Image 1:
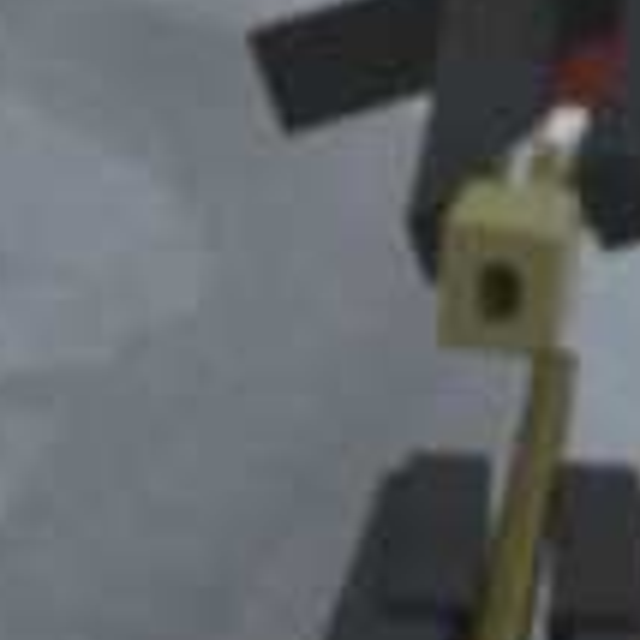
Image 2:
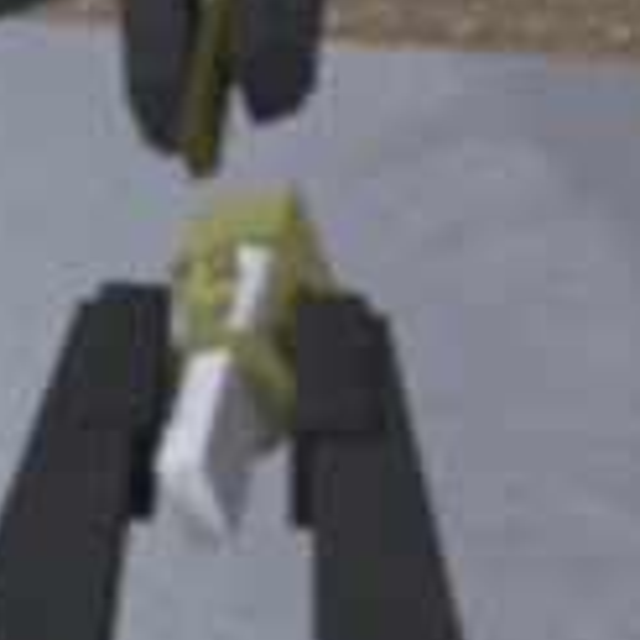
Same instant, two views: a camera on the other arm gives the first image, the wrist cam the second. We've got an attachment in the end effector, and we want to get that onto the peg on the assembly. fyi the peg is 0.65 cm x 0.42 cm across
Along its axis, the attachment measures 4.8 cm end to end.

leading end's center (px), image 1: [498, 293]
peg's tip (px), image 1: [553, 376]
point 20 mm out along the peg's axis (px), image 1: [570, 290]
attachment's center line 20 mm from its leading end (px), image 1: [532, 223]
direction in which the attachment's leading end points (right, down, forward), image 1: [-0.23, 0.35, -0.91]
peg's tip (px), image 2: [198, 154]
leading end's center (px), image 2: [264, 256]
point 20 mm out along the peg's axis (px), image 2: [185, 222]
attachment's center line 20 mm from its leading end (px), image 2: [239, 348]
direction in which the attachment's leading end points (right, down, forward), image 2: [0.19, -0.32, 0.93]
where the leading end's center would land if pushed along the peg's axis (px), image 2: [272, 163]
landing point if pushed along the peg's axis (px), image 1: [468, 405]

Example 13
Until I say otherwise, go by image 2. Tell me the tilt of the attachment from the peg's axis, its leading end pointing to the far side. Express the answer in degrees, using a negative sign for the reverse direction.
-3

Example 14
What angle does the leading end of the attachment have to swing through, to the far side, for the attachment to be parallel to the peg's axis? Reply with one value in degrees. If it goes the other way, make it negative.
3

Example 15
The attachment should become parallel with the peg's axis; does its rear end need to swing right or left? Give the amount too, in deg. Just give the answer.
5 degrees right

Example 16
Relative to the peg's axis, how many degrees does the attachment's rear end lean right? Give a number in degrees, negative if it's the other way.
-5

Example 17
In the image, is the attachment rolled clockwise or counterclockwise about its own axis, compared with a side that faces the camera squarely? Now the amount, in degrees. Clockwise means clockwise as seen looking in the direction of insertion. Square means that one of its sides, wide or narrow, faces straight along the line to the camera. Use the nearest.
34 degrees counterclockwise

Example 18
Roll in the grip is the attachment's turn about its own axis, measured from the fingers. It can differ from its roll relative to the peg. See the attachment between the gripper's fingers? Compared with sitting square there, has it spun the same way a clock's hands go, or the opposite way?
It has spun the opposite way to a clock's hands, by 22°.

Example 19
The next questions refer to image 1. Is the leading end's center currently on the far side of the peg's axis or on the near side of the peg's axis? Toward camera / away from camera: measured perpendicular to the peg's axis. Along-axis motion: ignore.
far side

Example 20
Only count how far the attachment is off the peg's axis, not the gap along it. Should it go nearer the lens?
Yes
